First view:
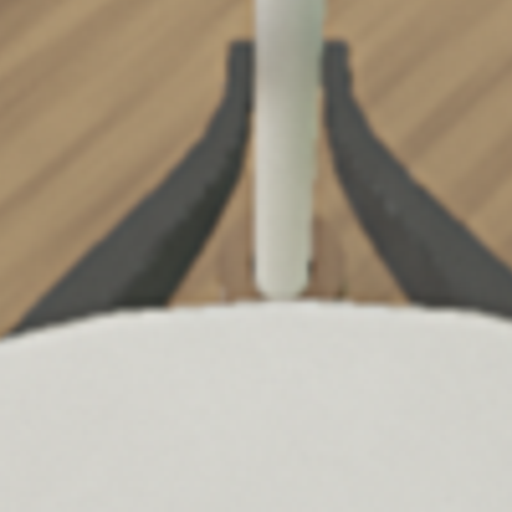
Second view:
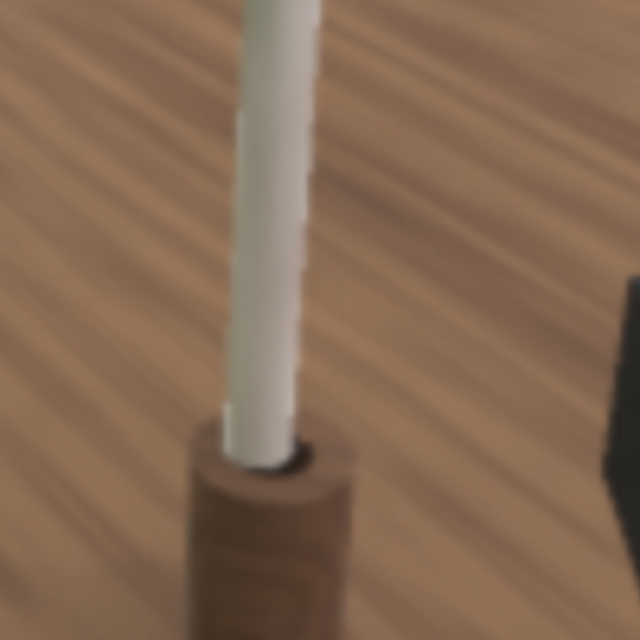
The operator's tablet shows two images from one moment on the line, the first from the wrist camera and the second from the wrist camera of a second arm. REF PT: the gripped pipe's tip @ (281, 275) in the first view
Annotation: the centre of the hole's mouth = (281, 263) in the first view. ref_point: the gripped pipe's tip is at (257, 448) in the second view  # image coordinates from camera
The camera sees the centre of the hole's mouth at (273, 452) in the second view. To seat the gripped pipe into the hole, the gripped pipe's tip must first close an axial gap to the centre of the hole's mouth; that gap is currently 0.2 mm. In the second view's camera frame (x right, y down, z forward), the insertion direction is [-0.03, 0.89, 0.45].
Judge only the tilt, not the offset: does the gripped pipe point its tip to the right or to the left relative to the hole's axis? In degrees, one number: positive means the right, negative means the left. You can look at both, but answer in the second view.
0
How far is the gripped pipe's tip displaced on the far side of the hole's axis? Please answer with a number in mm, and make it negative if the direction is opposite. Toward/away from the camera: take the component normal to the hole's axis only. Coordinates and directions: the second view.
0.2
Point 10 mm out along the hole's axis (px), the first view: (281, 235)
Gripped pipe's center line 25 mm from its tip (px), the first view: (284, 201)
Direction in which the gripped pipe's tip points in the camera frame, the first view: [-0.02, 0.56, 0.83]
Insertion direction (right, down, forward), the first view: [-0.01, 0.56, 0.83]
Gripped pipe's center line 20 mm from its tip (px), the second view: (265, 291)
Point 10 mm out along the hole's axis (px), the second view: (278, 374)
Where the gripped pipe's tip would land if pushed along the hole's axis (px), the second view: (256, 449)
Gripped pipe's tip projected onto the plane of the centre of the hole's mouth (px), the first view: (281, 276)
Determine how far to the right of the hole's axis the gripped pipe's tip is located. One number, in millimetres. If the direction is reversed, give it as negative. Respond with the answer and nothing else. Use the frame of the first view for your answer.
0.0
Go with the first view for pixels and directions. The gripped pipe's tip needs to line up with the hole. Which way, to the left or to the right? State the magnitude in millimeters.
0.0 mm
